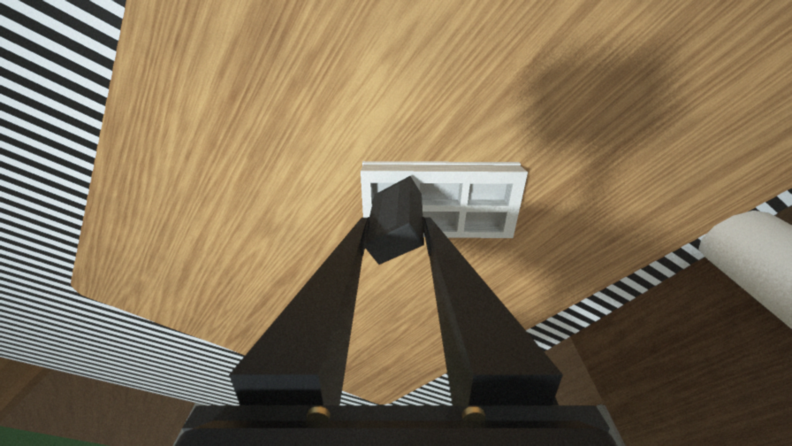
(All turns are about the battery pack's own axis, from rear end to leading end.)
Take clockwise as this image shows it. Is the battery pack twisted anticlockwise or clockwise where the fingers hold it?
Anticlockwise
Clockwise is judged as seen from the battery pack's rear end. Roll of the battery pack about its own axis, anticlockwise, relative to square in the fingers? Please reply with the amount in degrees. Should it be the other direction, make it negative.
31
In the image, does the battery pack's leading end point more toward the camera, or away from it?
Away
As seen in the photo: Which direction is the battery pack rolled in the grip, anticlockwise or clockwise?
Anticlockwise
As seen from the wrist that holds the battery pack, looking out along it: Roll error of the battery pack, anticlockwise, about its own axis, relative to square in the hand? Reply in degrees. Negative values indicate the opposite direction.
31
